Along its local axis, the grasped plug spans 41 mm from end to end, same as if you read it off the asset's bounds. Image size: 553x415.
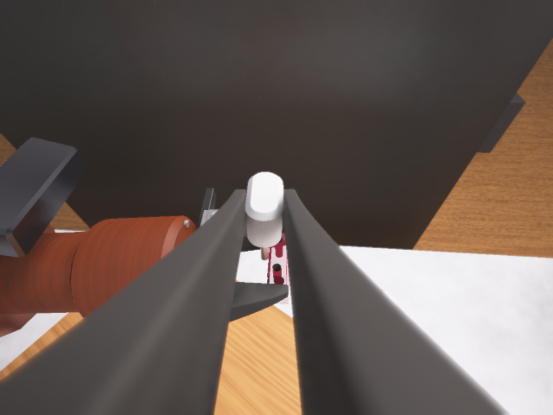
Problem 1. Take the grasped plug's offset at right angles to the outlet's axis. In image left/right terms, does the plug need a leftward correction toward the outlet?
No
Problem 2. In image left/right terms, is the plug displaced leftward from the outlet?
Yes
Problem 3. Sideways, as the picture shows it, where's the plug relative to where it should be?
Too far left
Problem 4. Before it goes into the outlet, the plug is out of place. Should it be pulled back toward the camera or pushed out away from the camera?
Pulled back
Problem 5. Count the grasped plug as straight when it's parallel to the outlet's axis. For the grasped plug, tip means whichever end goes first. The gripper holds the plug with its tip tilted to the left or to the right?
The tip is tilted to the left.
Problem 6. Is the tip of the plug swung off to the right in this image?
No.
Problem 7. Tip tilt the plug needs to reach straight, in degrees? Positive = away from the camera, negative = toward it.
+2°
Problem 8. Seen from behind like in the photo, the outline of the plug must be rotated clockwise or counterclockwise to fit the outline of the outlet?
clockwise
